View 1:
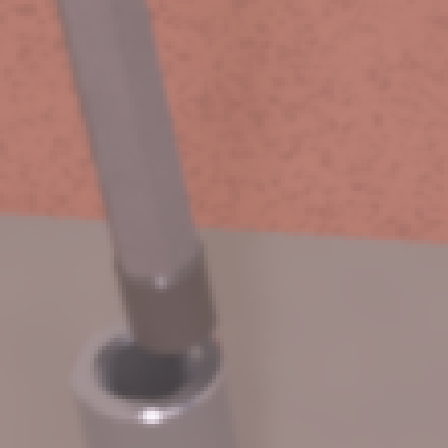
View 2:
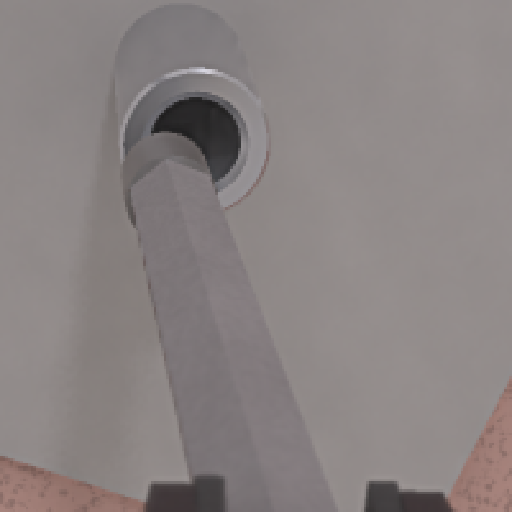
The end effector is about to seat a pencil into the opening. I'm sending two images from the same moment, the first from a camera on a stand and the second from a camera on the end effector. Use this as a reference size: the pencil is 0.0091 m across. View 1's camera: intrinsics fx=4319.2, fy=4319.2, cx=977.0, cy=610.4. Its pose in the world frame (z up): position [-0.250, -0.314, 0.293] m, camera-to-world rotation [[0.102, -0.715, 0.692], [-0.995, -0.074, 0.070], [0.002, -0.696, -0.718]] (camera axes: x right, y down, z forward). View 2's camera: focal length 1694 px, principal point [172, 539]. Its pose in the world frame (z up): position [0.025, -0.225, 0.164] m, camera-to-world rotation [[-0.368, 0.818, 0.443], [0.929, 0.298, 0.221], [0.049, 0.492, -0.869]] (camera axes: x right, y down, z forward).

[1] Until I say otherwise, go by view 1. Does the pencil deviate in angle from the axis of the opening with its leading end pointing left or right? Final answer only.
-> Right
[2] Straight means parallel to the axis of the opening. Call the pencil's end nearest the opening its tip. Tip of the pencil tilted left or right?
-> Right
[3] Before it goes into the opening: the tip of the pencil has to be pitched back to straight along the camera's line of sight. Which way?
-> Toward the lens
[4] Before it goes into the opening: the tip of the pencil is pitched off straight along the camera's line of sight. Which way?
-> Away from the lens
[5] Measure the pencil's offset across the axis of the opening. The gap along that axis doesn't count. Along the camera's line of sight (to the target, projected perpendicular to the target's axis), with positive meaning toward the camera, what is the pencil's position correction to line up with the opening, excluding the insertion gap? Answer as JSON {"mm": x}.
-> {"mm": 2}
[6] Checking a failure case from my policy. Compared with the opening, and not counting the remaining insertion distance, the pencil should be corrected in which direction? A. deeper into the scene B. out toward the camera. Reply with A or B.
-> B
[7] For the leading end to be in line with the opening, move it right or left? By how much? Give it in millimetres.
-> 3 mm left
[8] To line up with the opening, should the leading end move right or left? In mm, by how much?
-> 3 mm left
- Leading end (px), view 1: [174, 329]
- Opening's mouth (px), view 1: [147, 364]
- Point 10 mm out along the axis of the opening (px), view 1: [134, 292]
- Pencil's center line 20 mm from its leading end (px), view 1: [142, 187]
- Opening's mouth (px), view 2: [195, 145]
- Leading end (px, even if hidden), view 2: [163, 173]
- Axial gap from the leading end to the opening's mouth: 2 mm
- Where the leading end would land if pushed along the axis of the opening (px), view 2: [162, 167]
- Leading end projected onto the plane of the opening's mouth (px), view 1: [177, 343]
